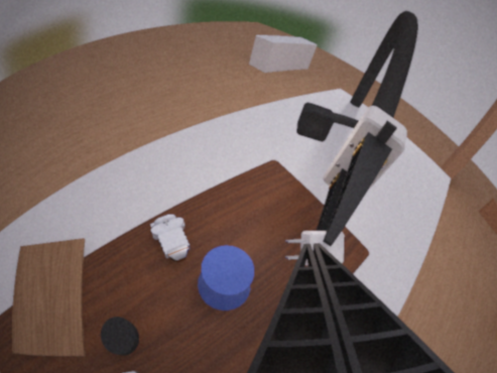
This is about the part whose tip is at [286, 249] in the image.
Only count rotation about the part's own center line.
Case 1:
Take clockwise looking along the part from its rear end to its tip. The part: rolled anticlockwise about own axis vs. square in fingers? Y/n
Yes
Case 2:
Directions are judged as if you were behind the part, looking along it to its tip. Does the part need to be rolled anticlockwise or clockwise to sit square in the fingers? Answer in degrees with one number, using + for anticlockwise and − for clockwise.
-30
